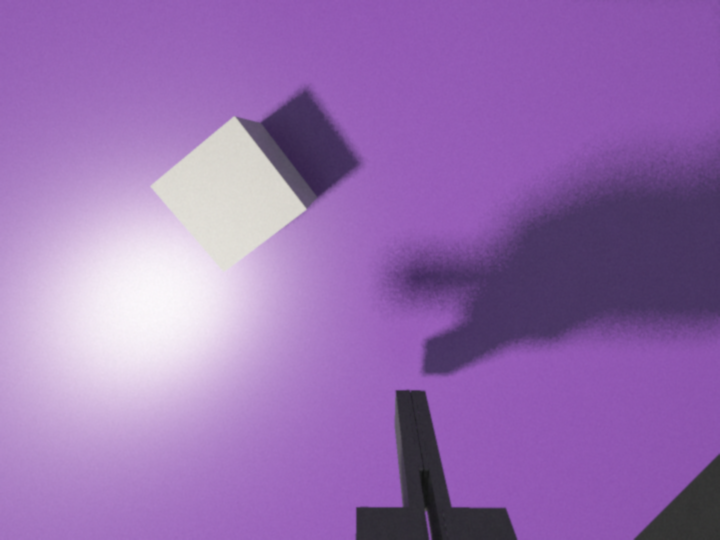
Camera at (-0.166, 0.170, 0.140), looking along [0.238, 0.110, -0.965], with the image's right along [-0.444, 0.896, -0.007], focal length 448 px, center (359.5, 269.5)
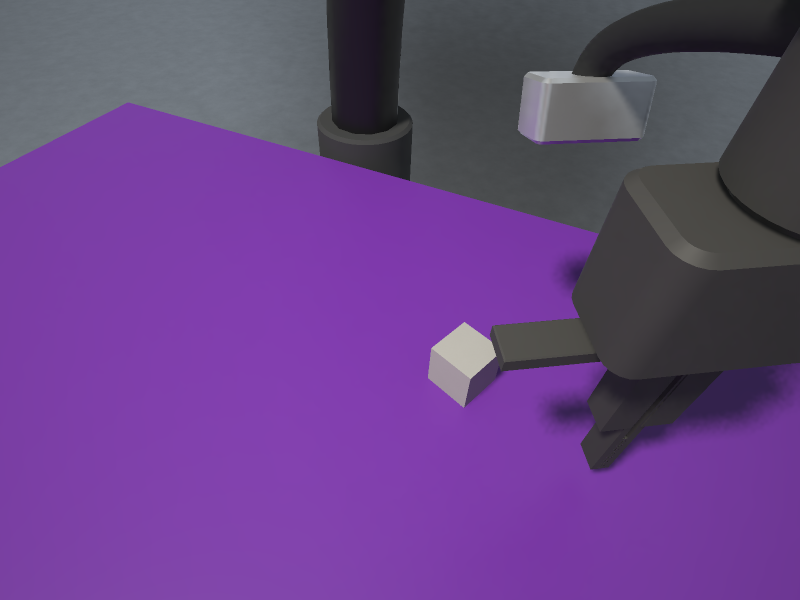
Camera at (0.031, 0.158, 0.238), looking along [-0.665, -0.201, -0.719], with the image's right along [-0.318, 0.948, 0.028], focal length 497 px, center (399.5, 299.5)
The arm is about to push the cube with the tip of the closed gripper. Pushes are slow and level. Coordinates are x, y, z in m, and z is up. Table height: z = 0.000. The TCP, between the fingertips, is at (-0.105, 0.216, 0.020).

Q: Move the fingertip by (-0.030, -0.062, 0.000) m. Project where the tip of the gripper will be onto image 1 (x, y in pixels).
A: (261, 228)

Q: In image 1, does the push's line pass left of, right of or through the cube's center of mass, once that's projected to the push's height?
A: Through it

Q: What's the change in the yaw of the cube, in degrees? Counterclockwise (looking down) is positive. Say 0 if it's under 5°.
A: 0
